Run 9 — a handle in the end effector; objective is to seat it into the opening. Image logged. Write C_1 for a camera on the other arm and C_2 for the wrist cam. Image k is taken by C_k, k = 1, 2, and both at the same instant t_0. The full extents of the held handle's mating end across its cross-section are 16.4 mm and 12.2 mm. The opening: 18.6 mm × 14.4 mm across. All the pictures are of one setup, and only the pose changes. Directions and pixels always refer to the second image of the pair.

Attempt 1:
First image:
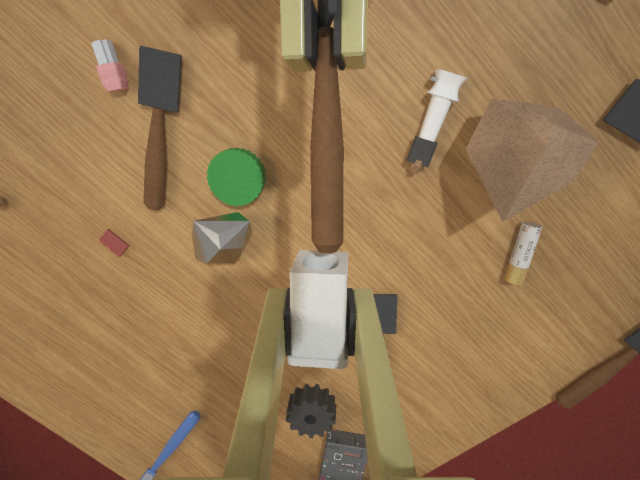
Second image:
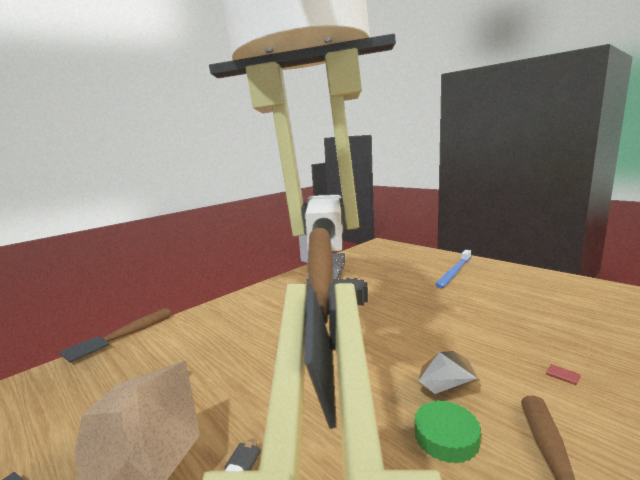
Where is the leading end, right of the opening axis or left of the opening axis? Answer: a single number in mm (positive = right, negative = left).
-2
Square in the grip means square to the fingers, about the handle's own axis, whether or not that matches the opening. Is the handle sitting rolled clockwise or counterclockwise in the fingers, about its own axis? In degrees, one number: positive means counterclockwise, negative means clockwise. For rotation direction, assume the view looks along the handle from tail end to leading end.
15
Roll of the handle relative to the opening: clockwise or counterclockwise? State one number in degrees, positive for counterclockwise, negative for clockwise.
12
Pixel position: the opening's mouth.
[324, 232]

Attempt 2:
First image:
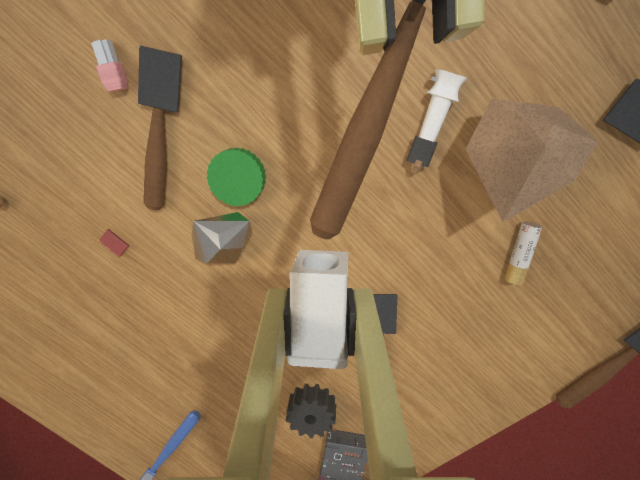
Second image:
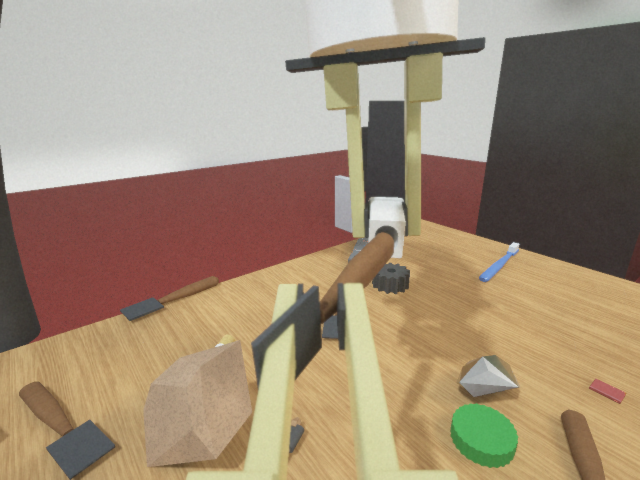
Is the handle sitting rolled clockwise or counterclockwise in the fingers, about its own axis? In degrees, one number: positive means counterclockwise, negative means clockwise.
3
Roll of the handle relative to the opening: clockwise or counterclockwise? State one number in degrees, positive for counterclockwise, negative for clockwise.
3
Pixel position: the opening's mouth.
[386, 239]

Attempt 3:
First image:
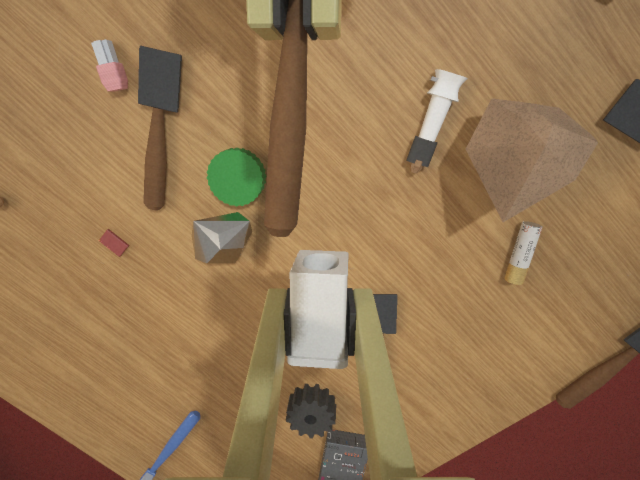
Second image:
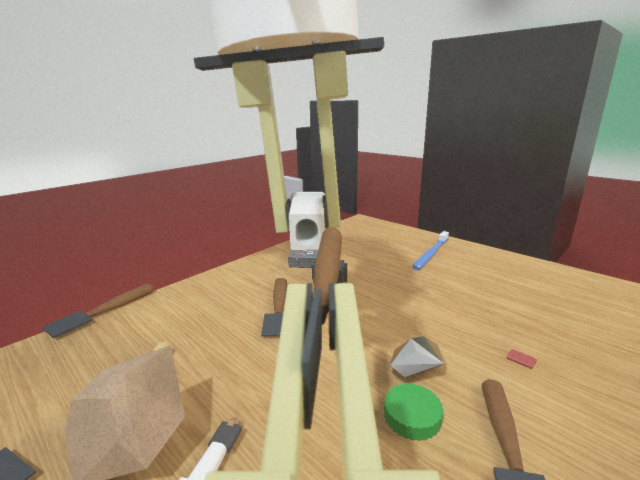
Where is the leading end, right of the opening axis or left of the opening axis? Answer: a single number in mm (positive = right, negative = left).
16
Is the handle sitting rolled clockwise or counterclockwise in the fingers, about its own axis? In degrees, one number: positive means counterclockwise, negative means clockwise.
0
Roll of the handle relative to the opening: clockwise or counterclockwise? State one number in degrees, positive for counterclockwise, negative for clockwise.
0
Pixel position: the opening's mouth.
[306, 232]
